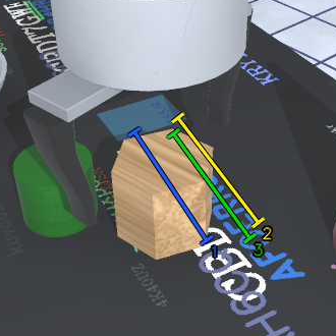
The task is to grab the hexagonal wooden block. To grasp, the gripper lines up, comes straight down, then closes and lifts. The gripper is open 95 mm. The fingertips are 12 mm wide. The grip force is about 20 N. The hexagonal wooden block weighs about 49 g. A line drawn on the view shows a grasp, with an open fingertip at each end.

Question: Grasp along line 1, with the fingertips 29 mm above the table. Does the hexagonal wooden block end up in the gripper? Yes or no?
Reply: Yes
